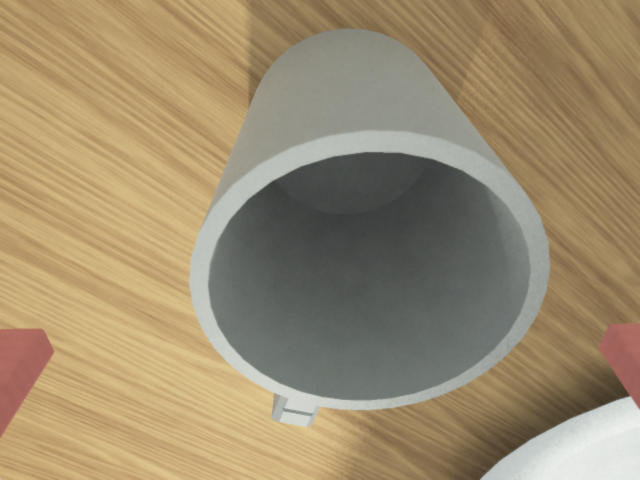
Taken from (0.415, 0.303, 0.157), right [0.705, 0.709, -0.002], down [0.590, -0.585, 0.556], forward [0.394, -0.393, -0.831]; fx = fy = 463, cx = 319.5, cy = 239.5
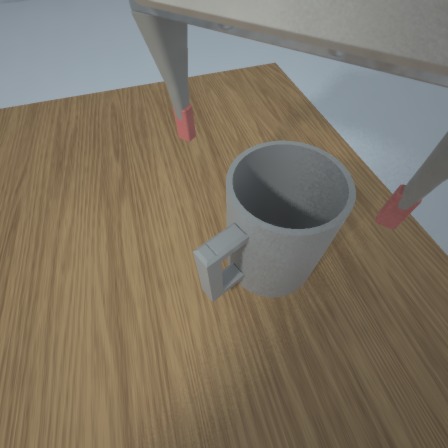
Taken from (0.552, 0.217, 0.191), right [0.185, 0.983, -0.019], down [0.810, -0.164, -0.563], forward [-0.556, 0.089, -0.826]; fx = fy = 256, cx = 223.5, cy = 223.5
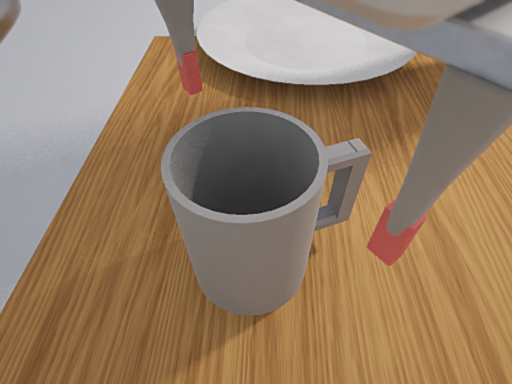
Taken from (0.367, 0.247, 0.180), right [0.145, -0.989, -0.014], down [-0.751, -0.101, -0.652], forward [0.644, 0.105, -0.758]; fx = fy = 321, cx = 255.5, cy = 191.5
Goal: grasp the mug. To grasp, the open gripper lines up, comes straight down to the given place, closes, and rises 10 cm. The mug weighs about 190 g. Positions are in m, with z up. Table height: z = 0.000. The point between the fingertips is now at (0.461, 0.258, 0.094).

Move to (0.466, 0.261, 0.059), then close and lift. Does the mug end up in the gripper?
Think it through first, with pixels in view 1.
Open fingertips: (141, 244) and (552, 240)
Their height above the table: 0.059 m
Way in: clear.
The fingers overlap it by 0.030 m from their tips.
Width at the pads: 0.067 m
Once gripped, the pads press on it head-on.
Weight: about 190 g
Center of mass: (345, 202), 0.003 m horizontally from the middle of where it's gripped
The pads can hold that.
Answer: Yes
